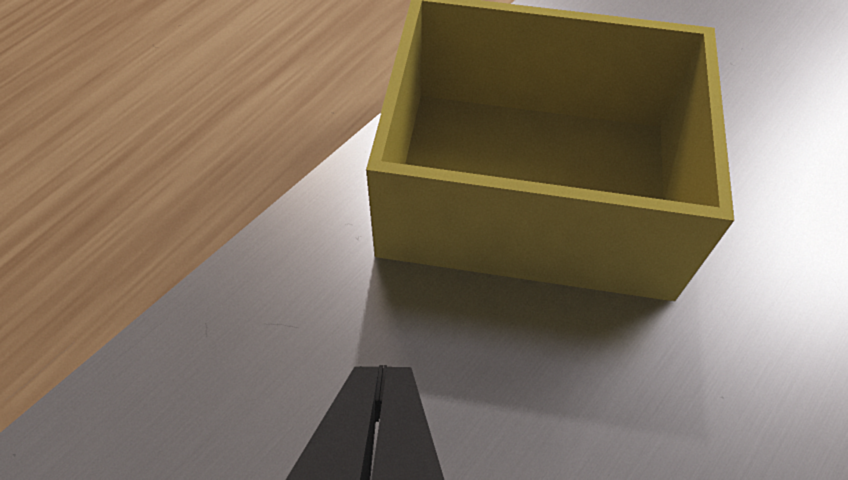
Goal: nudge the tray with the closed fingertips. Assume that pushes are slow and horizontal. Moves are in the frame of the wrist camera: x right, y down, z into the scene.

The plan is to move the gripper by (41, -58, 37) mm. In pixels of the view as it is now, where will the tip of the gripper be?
(511, 181)

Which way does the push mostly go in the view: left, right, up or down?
up

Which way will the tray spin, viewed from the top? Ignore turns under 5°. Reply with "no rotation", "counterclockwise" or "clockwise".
no rotation
